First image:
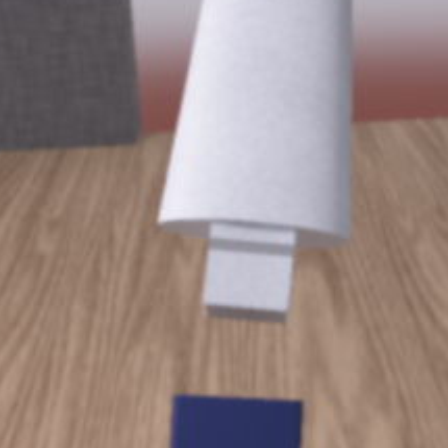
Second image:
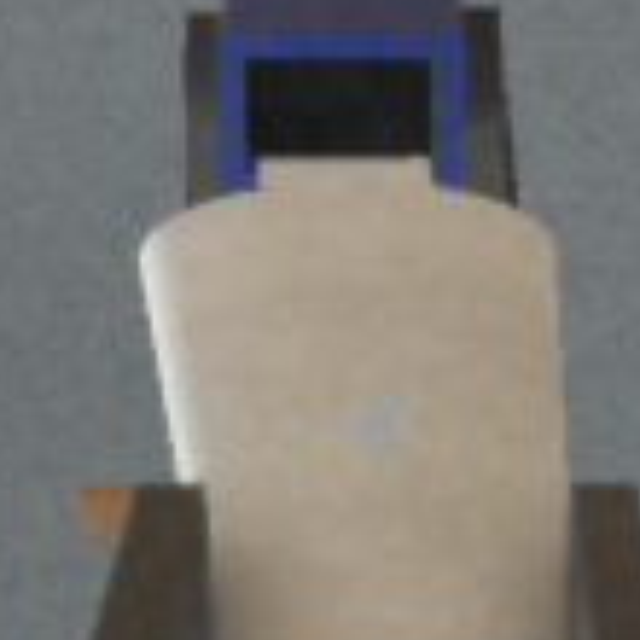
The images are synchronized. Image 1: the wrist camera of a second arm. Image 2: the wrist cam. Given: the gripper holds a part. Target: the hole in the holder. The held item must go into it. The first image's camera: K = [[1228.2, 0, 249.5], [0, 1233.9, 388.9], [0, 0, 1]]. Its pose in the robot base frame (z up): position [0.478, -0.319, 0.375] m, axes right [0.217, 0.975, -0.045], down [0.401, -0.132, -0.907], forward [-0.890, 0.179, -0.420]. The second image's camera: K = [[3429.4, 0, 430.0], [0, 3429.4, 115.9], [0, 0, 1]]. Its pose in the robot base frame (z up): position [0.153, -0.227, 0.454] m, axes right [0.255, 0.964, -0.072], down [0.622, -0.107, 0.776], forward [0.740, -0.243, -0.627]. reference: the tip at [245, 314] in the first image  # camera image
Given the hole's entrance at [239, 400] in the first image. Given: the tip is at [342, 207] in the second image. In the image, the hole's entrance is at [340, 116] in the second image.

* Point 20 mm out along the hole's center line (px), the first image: [246, 254]
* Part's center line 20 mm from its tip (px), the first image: [260, 175]
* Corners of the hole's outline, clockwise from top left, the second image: [247, 59], [432, 60], [432, 172], [249, 172]
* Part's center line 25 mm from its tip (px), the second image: [355, 318]
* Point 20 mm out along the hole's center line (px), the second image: [335, 232]
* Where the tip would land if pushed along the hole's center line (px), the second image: [345, 141]
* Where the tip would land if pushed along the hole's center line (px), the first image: [241, 399]
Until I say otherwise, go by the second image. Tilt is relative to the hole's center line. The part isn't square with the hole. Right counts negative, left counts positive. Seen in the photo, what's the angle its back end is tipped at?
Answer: -2°
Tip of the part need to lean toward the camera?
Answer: Yes
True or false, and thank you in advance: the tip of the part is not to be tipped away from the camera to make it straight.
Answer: True
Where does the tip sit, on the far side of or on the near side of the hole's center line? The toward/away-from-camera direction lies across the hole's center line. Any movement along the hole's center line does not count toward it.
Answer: Far side
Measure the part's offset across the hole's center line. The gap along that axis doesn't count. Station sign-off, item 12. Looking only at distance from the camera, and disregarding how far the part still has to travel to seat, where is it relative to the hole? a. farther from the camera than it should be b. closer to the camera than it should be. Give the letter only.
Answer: a
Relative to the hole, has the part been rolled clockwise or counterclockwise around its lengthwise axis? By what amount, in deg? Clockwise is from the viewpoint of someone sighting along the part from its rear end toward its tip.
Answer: 0°
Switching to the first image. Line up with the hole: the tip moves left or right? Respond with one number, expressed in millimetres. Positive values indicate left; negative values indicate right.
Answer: 0
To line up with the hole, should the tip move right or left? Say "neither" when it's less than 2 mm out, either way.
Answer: neither
